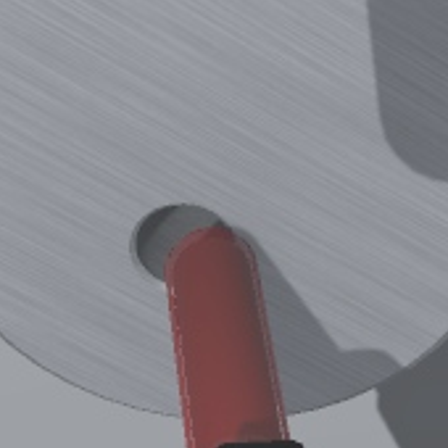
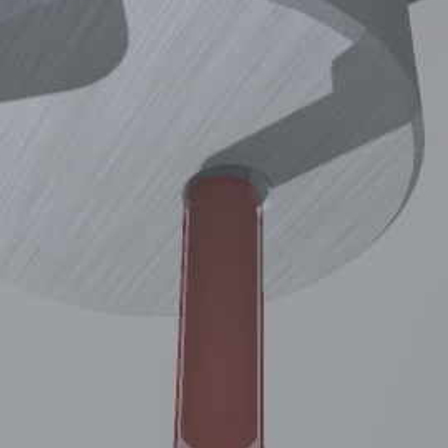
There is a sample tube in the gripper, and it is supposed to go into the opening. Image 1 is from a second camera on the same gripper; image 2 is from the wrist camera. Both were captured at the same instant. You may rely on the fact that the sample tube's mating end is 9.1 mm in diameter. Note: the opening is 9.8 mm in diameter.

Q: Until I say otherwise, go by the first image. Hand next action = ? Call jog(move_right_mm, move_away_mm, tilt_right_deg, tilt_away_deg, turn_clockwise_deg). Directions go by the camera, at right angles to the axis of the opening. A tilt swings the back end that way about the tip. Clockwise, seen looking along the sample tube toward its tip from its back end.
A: jog(-2.7, 0.8, -8, 3, 0)
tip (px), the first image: (210, 264)
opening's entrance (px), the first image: (183, 250)
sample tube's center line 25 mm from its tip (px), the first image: (234, 416)
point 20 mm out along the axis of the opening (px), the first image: (170, 375)
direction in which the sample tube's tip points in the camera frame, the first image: [-0.10, -0.66, 0.74]
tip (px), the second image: (223, 200)
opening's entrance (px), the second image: (228, 194)
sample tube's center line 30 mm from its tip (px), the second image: (219, 411)
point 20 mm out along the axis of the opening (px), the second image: (235, 339)
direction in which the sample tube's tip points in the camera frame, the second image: [0.00, -0.85, 0.53]
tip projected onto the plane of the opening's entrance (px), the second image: (222, 179)
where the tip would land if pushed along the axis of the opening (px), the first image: (211, 246)

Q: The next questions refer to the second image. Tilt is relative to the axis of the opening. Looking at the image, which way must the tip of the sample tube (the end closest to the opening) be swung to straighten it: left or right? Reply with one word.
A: left
